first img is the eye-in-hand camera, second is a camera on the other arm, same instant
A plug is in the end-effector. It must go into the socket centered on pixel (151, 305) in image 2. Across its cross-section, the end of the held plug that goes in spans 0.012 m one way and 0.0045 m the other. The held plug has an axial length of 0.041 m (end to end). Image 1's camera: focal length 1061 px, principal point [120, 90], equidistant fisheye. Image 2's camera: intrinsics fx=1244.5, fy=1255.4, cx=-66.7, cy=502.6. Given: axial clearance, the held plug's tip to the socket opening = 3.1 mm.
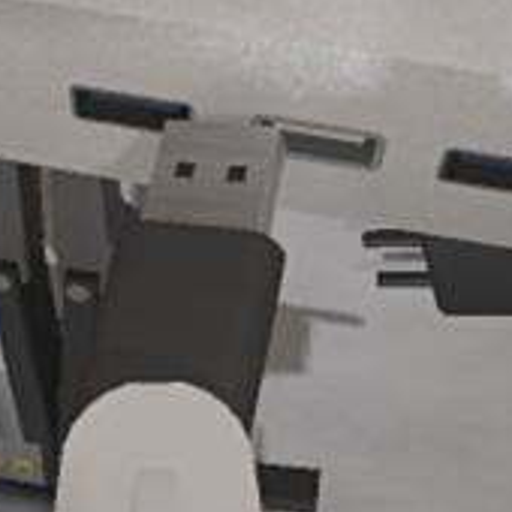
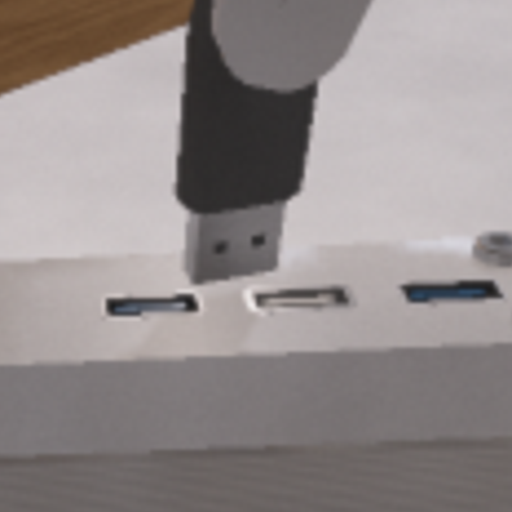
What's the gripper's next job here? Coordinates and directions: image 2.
Swing the plug's rear end 8° to the far side, pivoting on its leading end. Twist it 12° clockwise, as seen from its rear end. Move the plug 10.1 mm left and 4.9 mm to the near side. Then slide it straight in.
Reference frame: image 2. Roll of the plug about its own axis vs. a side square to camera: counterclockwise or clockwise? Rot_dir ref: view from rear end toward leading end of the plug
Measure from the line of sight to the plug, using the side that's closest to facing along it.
Counterclockwise
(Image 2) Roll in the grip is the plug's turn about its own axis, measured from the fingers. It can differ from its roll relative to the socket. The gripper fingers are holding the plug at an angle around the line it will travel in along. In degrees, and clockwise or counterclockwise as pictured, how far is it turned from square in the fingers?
12 degrees, counterclockwise
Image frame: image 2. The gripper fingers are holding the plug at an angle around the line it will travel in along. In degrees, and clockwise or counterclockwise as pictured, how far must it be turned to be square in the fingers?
12 degrees, clockwise
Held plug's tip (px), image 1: [226, 133]
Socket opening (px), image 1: [131, 111]
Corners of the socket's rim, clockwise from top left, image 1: [73, 87], [189, 106], [189, 135], [77, 116]
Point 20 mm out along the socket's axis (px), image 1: [82, 271]
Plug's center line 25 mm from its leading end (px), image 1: [173, 366]
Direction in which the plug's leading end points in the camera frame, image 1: [0.24, -0.84, 0.49]
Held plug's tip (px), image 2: [229, 270]
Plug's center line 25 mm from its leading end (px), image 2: [248, 100]
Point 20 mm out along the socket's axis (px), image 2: [157, 165]
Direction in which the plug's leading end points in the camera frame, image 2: [0.07, 0.69, 0.72]
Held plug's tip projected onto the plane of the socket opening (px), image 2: [227, 290]
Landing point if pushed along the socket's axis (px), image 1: [232, 109]
